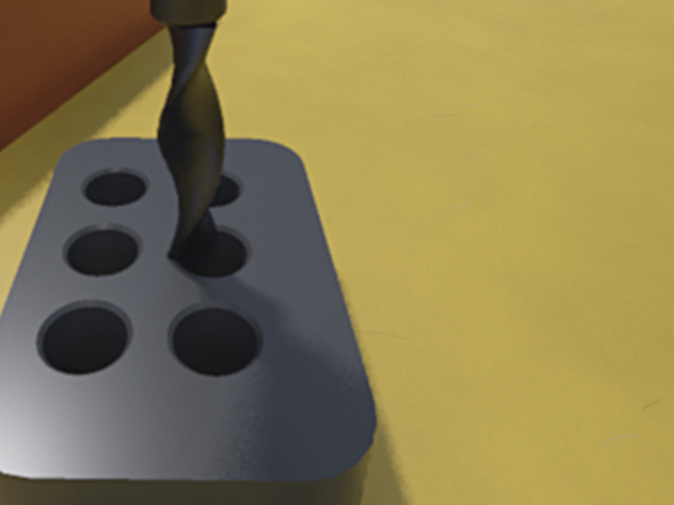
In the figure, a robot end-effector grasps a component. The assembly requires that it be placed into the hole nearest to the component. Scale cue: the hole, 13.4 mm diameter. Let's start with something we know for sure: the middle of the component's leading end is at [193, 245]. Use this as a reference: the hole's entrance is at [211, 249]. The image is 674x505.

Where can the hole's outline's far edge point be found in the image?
[211, 226]
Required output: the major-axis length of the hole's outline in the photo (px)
72
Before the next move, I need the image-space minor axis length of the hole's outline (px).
48
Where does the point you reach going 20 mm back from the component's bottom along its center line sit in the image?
[191, 155]
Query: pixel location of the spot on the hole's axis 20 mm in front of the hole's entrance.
[213, 157]
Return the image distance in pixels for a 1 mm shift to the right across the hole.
5.4
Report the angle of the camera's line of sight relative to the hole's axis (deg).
50
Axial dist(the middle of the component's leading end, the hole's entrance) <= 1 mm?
yes
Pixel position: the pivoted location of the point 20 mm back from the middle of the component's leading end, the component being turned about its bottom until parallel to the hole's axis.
[193, 153]
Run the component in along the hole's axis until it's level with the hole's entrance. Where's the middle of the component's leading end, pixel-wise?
[193, 247]
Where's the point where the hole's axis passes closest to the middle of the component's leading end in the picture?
[211, 247]
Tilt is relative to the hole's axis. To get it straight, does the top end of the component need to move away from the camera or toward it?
Away
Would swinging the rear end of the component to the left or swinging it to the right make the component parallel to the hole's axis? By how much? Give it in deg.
1° right
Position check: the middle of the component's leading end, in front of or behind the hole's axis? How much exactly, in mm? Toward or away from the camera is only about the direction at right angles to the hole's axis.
1 mm behind
